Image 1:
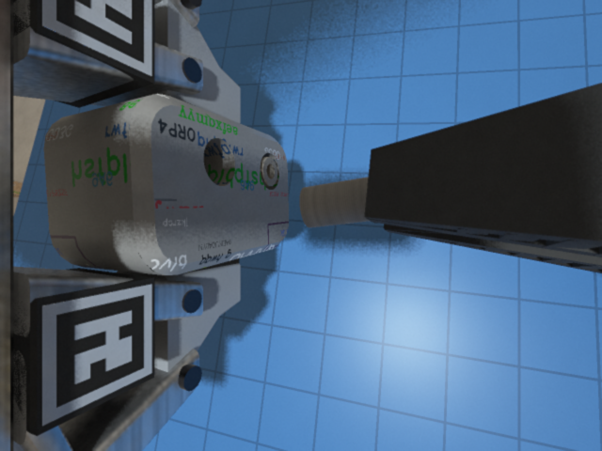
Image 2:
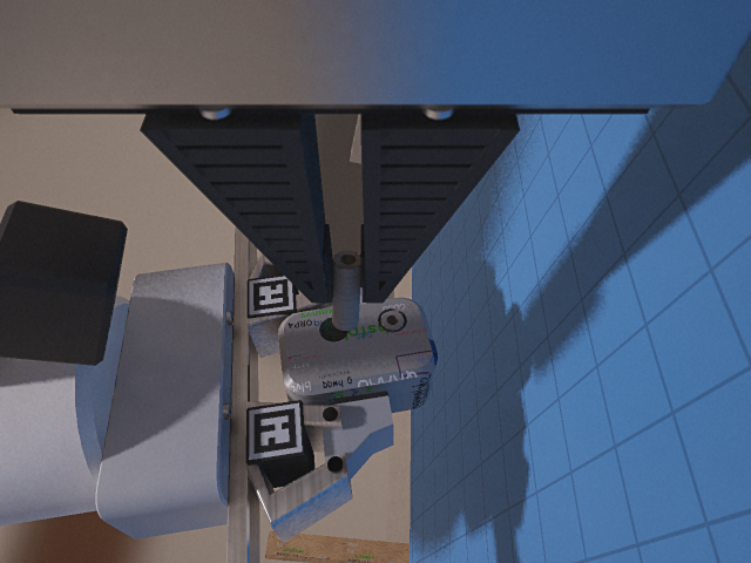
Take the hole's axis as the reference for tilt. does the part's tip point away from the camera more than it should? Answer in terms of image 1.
no

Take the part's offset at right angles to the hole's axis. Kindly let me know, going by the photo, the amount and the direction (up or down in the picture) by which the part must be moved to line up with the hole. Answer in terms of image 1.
Up, 9.7 mm

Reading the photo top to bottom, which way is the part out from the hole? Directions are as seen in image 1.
Toward the bottom

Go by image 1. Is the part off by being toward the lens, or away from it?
Away from the lens, 1.6 mm.

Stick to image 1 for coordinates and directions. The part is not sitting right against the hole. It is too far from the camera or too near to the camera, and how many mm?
Too far from the camera, by 1.6 mm.

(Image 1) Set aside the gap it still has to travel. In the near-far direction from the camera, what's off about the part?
It's too far from the camera.

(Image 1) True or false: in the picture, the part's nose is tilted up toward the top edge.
False

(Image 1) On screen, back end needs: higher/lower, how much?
Lower, 5.7°
